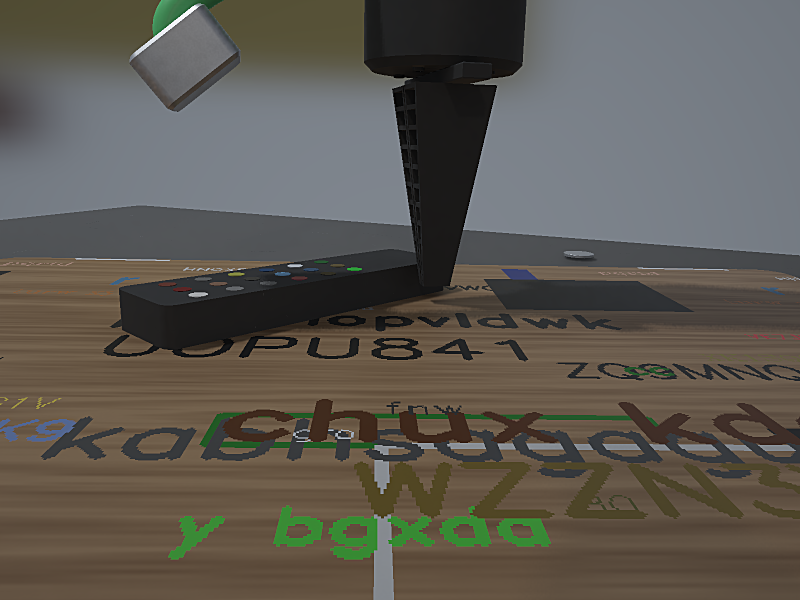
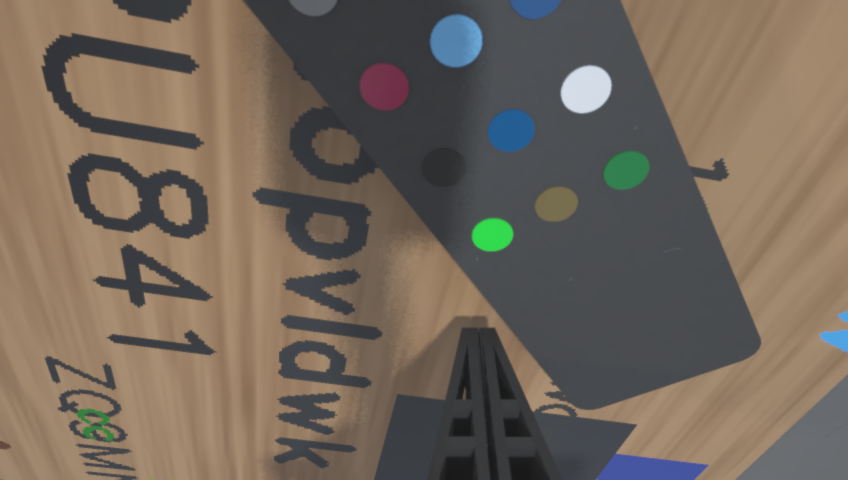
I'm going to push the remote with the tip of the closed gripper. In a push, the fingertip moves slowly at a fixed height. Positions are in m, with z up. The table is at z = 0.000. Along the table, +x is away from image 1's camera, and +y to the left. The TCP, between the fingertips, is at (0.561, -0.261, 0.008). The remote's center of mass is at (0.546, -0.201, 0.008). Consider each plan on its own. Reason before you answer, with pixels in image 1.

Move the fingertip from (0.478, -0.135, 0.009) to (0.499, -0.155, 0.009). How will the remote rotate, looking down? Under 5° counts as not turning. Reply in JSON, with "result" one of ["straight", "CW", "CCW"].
Center of mass: (304, 288)
Path: (94, 322) to (167, 309)
Looking along the push, its line passes 0.001 m left of the center of mass.
That leaves almost no lever to turn it.
Answer: {"result": "straight"}

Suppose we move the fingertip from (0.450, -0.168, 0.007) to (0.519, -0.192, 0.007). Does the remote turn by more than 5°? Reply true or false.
Center of mass: (304, 288)
Path: (159, 355) to (274, 304)
The line of the push goes through the center of mass.
The fingertip meets that side 65° from head-on, so it slides along it, and the force ends up left of the center of mass.
That turns it clockwise.
Answer: true
